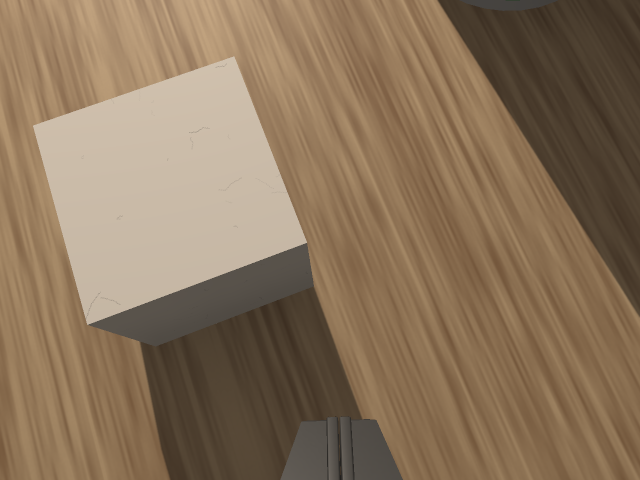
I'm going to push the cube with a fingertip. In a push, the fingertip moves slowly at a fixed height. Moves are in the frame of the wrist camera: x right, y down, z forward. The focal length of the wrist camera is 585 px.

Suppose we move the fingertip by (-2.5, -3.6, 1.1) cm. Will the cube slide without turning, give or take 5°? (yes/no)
yes

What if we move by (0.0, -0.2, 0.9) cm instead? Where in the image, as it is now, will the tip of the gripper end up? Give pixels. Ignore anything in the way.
(337, 410)
